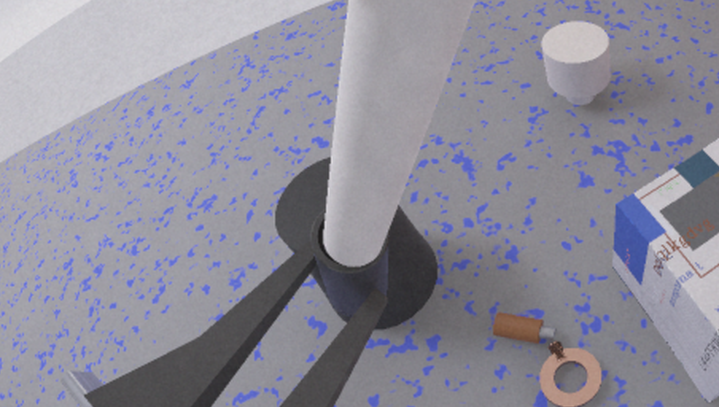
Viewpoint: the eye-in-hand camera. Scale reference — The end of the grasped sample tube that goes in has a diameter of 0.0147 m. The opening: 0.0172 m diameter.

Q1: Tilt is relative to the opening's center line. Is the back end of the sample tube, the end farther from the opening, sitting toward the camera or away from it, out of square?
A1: Toward the camera

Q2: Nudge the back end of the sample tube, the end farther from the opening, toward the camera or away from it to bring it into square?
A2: Away from it

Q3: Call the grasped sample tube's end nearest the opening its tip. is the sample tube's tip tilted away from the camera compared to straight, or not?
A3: yes

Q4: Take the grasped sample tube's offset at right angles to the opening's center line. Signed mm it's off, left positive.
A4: -1 mm

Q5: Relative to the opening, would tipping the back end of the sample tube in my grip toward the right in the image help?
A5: No

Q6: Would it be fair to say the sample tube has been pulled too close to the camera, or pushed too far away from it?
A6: pulled

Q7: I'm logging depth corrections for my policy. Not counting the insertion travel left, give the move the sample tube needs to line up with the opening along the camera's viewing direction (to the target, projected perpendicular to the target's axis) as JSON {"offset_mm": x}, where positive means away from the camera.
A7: {"offset_mm": 5}
